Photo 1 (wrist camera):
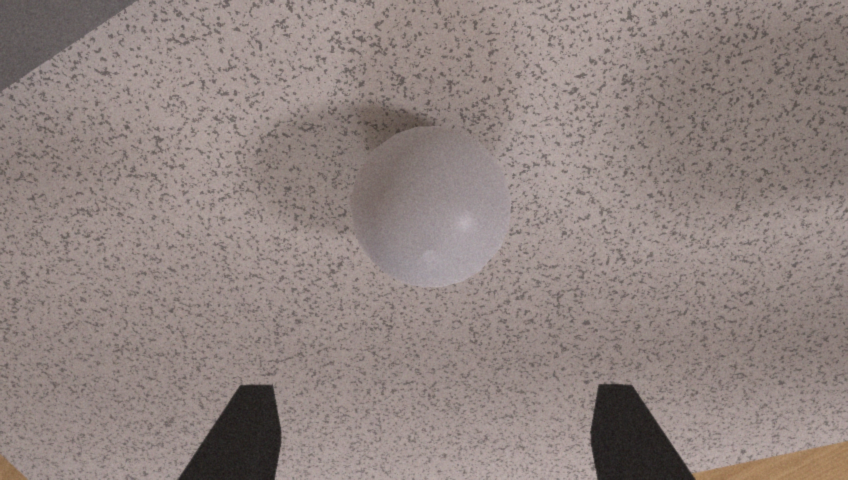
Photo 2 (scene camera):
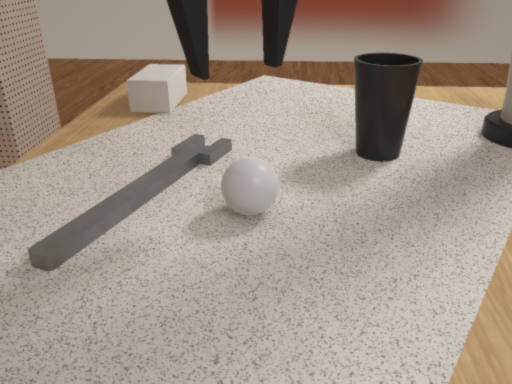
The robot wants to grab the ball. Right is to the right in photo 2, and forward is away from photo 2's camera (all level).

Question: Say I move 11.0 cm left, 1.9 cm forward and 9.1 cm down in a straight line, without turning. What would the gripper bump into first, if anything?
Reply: Nothing
